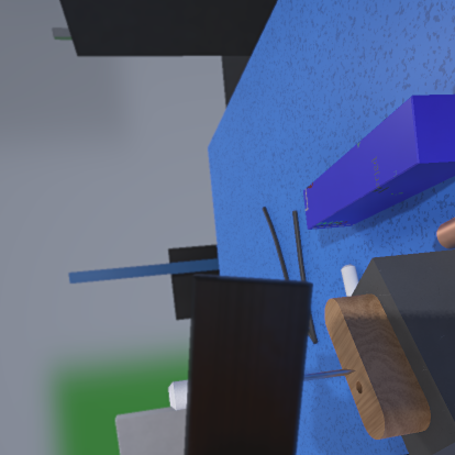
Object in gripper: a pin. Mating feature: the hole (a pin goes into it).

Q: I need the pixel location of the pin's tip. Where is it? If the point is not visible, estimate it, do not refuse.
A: (355,370)

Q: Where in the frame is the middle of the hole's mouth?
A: (358,387)

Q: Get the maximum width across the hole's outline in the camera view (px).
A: 12 px

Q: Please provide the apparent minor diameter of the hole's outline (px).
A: 5 px

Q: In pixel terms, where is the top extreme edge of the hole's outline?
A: (357,381)

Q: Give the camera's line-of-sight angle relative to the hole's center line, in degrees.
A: 64 degrees

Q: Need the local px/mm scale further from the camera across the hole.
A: 1.1

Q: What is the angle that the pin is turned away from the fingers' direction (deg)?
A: 80 degrees

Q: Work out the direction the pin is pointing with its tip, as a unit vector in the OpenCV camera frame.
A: [0.98, -0.11, 0.16]

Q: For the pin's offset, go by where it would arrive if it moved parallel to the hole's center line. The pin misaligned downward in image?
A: No

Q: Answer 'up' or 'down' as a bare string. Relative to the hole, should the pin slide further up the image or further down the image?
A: down

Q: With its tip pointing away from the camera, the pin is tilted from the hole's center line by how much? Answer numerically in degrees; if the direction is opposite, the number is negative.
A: -1

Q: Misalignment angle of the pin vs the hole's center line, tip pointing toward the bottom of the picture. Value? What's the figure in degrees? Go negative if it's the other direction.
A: +1
